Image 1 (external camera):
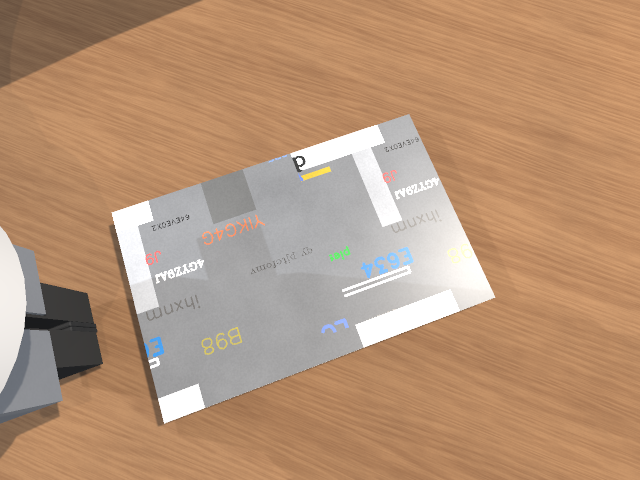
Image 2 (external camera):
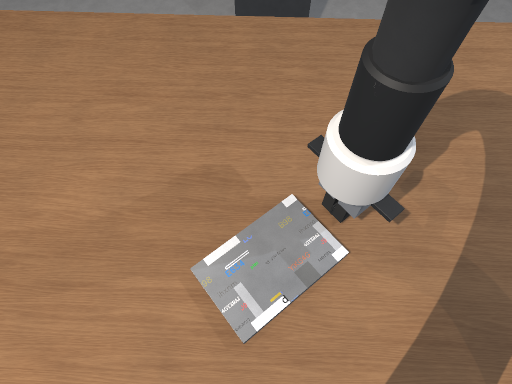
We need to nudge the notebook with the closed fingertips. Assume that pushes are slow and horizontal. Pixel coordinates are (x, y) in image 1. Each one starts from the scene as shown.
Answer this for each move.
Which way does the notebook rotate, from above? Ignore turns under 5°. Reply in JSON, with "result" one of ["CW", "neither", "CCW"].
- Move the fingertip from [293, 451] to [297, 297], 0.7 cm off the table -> {"result": "neither"}
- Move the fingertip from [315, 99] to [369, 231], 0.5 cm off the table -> {"result": "CW"}
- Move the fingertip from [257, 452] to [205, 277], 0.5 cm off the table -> {"result": "CW"}
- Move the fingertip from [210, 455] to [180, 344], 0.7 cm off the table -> {"result": "CW"}
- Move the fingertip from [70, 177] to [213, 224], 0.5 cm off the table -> {"result": "CCW"}
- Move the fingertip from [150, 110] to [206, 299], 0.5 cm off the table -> {"result": "CCW"}
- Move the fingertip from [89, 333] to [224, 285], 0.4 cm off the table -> {"result": "neither"}
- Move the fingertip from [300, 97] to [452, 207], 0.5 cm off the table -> {"result": "CW"}
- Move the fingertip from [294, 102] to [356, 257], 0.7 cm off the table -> {"result": "CW"}
